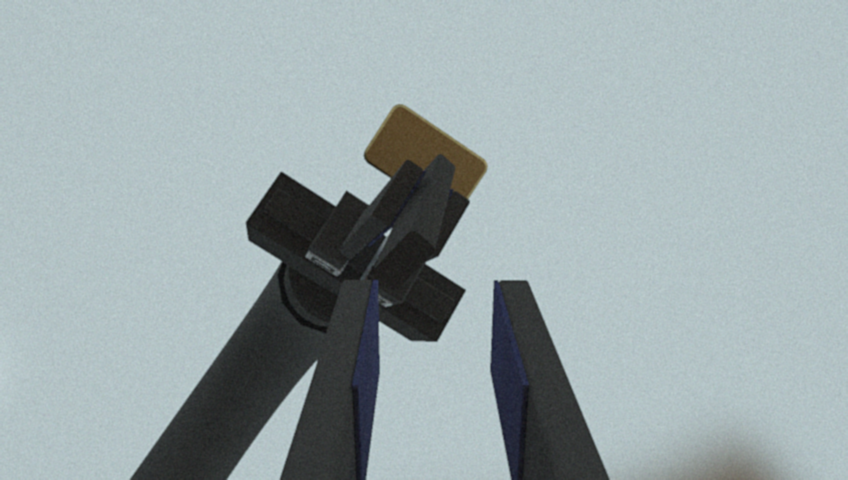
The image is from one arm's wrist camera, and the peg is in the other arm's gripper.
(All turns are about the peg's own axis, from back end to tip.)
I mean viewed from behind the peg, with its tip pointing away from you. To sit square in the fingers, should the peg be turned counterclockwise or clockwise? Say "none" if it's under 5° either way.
clockwise
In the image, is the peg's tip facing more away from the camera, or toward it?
toward
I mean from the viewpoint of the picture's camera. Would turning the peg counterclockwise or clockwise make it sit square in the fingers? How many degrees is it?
7° counterclockwise
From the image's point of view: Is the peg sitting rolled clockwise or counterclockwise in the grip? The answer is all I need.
clockwise
